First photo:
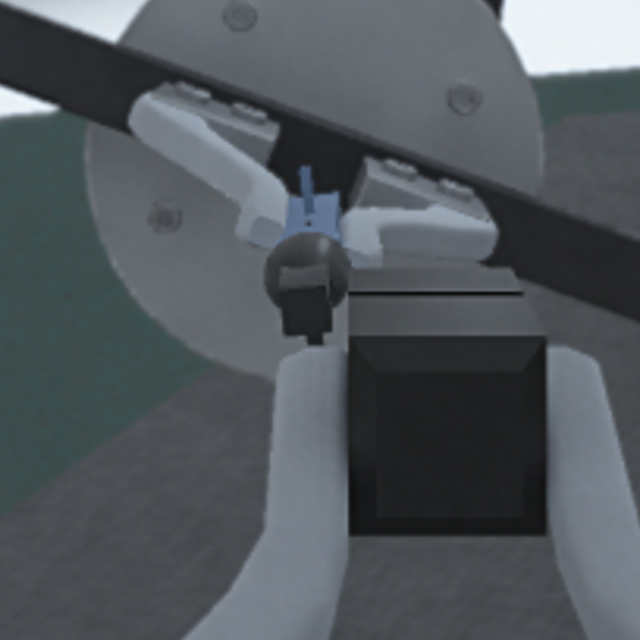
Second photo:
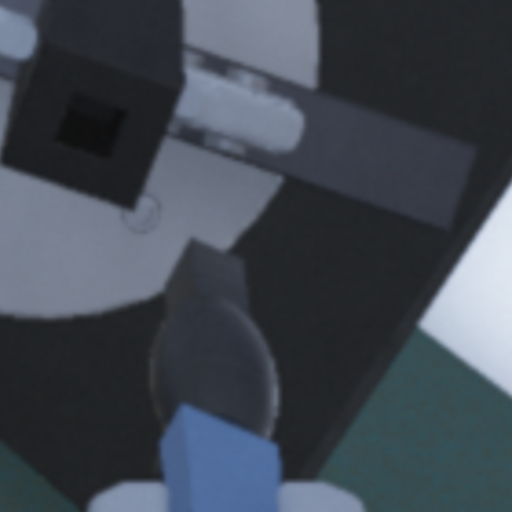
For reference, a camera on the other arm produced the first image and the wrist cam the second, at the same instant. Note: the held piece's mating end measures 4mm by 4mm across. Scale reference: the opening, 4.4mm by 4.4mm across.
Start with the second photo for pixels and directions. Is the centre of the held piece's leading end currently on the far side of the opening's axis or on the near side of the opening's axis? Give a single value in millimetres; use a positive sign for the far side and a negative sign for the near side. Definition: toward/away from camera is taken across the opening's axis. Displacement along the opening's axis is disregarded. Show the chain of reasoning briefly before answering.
The second photo: tip at [203, 270], opening at [90, 127]
The first photo: tip at [305, 311], opening at [429, 348]
Let g be the gap along the axis, d the offset away from the second photo's camera, and s the offset to the right in the second photo
s ≈ 8.5 mm
In the second photo it looks 9.1 mm out along the axis: 0.38 g + 0.92 d - 0.07 s = 9.1
In the first photo it looks 4.8 mm out along the axis: 0.22 g - 0.84 d + 0.49 s = 4.8
Solving: g = 16.7 mm, d = 3.6 mm
Answer: +3.6

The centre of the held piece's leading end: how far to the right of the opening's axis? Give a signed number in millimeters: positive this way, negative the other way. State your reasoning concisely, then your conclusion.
Tip at [203, 270], opening at [90, 127]
Gap along the axis ≈ 16.6 mm
Pushed straight in, it lands at [199, 175]
Its miss has a component of 109.9 px right
Scale that way ≈ 12.88 px/mm
Offset = 109.9 / 12.88 = 8.5 mm
Answer: +8.5

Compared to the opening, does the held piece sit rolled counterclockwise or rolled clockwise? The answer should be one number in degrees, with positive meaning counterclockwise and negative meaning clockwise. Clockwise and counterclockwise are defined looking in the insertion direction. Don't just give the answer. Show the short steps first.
Across its tip, its midline runs from [177, 258] to [229, 282]
Matched to the opening, that would run from [176, 261] to [230, 279]
So it's rolled about 6° clockwise
Answer: -6

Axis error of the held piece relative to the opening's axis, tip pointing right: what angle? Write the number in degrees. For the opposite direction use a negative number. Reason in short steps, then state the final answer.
Tip at [203, 270]
20 mm back along its center line: [216, 417]
If it were straight, that would be at [209, 419]
The difference has a component of 6.7 px right
At about 16.71 px/mm, that's 6.7 / 16.71 = 0.4 mm
Its tail end leans asin(0.4 / 20) = 1° that way, so its tip points left
Answer: -1

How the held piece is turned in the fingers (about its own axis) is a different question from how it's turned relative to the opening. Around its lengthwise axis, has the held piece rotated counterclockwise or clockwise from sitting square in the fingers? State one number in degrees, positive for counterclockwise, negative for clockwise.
-26

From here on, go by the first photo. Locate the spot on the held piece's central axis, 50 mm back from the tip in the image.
[311, 212]

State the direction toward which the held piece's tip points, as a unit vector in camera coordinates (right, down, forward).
[0.02, 0.00, -1.00]

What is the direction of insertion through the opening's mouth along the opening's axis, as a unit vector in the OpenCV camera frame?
[0.00, -0.01, -1.00]

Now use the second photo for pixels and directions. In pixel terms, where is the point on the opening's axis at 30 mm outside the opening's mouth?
[73, 307]

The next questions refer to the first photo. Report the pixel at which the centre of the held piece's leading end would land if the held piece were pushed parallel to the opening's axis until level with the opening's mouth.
[298, 358]

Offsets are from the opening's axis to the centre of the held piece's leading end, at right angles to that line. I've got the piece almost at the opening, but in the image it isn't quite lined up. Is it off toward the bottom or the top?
bottom

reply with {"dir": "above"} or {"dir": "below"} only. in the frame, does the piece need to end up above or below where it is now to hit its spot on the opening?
{"dir": "above"}
